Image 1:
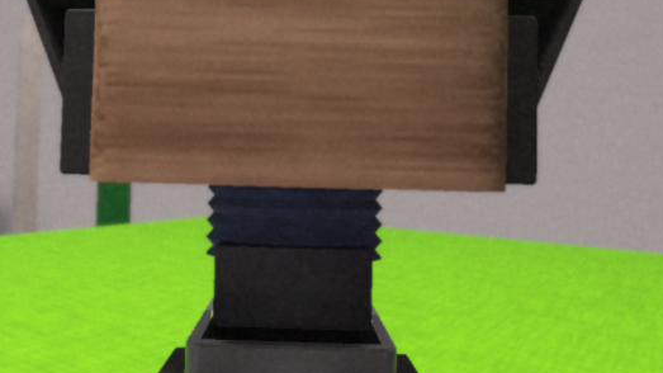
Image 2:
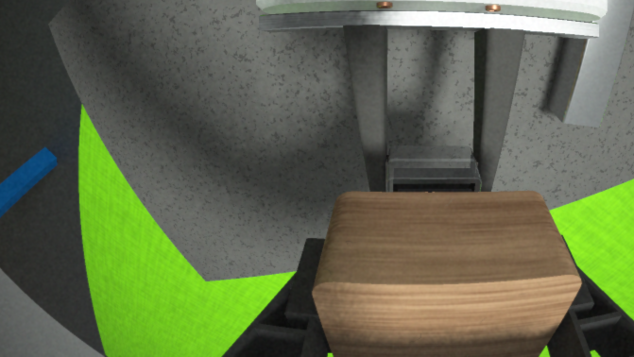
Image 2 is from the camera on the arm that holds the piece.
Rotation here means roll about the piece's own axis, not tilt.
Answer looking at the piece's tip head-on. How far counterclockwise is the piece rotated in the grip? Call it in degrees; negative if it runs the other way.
0
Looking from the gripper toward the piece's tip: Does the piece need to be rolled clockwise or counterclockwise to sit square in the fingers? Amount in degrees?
0°
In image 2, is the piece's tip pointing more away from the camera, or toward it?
Away
